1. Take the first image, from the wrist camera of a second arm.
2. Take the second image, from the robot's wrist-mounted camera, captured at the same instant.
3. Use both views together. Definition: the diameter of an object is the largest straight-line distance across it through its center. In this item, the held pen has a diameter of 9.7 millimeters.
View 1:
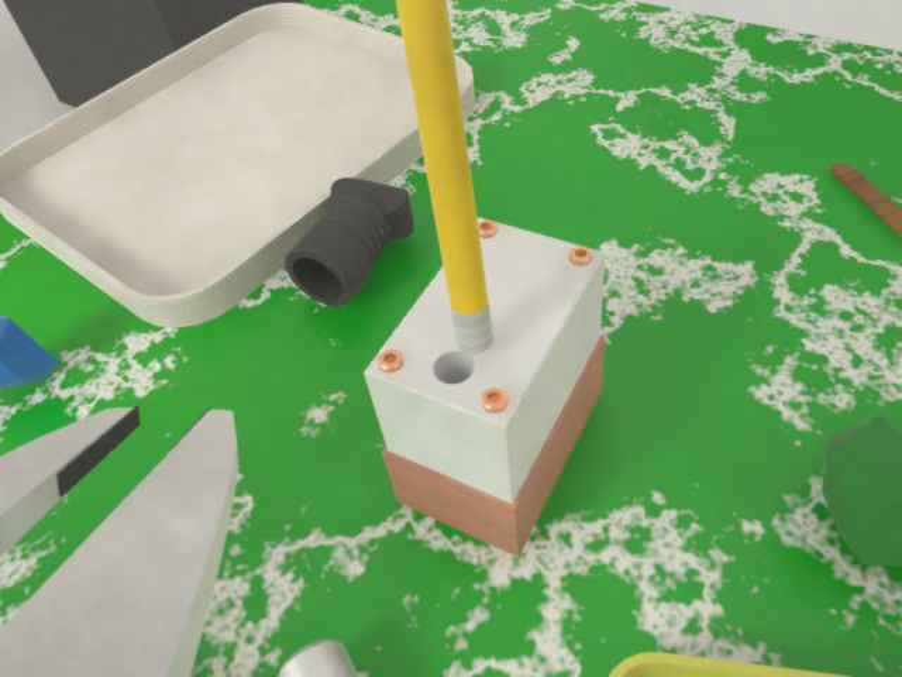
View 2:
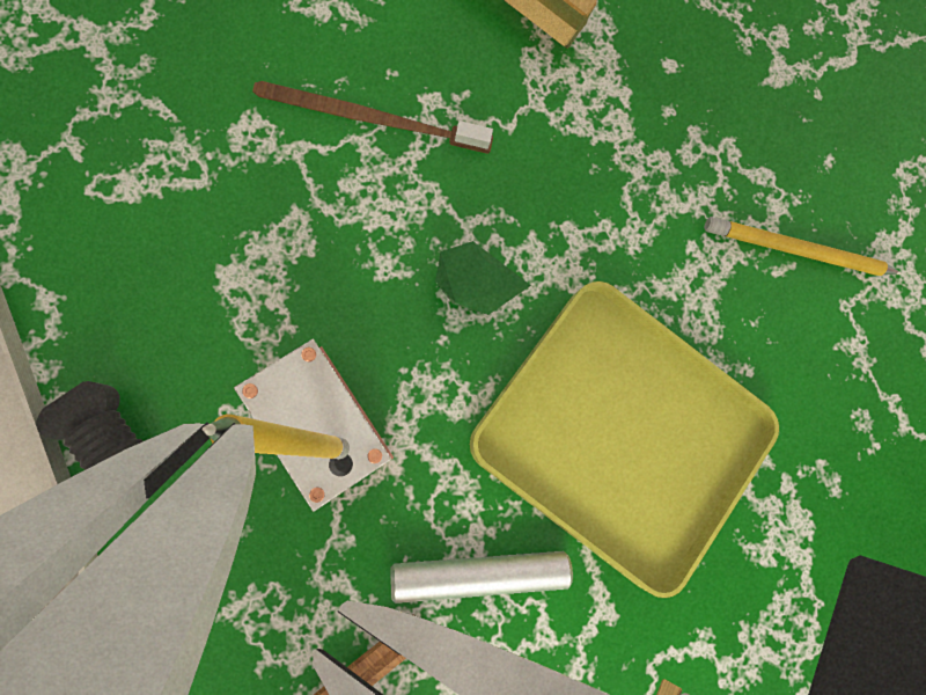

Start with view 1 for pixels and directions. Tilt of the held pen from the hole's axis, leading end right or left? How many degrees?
1° right

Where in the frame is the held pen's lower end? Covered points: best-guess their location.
(475, 344)

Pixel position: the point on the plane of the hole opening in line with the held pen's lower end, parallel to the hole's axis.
(477, 354)

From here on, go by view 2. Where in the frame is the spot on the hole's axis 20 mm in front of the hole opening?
(337, 466)

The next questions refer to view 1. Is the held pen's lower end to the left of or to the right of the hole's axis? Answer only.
right

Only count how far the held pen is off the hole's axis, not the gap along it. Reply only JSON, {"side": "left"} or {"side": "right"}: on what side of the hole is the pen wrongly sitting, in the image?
{"side": "right"}

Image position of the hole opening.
(453, 367)

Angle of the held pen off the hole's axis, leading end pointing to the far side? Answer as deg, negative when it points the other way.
-11

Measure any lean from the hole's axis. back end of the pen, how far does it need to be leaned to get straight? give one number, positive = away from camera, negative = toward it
-11°

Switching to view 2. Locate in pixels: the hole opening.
(340, 464)

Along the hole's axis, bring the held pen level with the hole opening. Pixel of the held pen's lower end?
(340, 448)

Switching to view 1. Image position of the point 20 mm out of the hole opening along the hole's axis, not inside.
(445, 316)

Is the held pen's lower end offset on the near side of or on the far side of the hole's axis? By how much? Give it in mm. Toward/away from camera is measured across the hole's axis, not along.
3.2 mm to the far side

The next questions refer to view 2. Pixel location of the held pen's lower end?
(339, 448)

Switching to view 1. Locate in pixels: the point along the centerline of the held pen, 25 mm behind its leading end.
(463, 264)

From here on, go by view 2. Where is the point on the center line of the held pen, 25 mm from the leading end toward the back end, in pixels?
(324, 446)

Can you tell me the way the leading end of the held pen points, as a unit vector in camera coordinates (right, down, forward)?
[0.06, 0.18, 0.98]
